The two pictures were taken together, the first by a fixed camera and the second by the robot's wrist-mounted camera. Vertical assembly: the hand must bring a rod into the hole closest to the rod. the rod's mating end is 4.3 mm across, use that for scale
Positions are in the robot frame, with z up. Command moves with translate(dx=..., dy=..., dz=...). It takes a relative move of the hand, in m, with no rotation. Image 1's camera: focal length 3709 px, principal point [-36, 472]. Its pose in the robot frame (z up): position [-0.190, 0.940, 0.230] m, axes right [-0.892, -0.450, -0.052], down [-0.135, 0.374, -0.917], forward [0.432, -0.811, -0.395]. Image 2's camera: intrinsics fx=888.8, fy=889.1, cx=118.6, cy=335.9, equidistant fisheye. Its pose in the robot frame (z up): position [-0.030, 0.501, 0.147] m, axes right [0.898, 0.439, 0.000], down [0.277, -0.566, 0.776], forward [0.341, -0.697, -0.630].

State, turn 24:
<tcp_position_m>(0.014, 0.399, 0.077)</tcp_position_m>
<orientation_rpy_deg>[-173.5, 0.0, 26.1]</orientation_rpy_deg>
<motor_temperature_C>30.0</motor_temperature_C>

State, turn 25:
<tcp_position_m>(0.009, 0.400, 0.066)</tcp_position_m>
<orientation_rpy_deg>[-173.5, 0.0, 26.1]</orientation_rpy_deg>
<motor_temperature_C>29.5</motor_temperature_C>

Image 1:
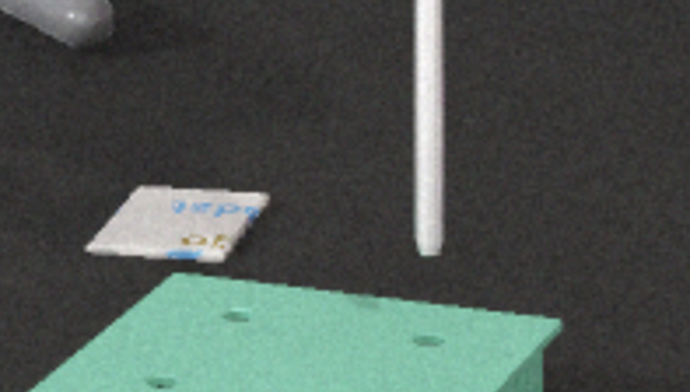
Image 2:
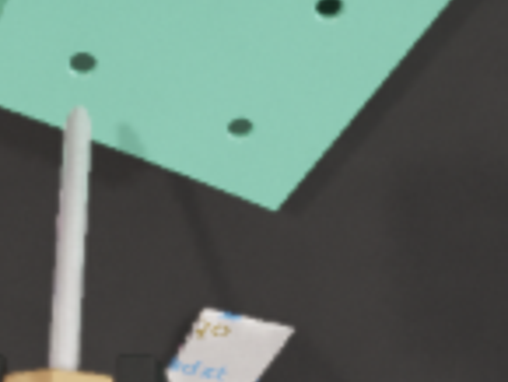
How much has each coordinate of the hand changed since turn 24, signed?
(-0.005, 0.001, -0.011)
